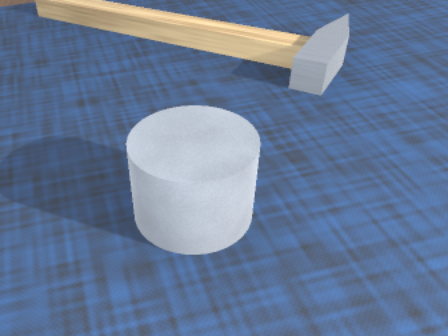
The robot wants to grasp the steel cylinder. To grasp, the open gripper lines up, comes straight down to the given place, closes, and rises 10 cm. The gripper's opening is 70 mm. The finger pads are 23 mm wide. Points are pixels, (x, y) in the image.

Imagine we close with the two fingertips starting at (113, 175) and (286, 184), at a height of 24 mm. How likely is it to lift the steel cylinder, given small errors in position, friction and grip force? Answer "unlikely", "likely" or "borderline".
likely
